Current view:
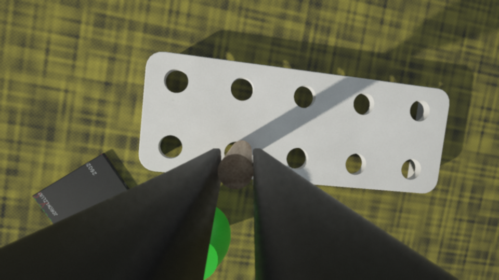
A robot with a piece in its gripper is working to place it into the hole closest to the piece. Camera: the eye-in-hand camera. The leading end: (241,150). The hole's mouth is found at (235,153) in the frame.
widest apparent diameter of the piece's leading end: 20 px
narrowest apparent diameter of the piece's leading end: 20 px
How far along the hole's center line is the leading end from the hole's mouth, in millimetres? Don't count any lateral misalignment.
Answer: Can't tell exactly when looking along the axis: roughly 0 to 14 mm. A side view would settle it.
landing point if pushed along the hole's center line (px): (241,150)
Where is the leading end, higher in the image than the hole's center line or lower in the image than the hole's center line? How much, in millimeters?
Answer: higher, 2 mm
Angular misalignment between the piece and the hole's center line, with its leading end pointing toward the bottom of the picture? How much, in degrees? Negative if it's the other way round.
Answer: 0
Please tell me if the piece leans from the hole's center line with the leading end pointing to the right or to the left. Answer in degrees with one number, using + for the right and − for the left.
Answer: 6
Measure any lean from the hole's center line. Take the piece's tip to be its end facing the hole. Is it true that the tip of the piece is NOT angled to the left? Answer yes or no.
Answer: yes
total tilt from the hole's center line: 6°
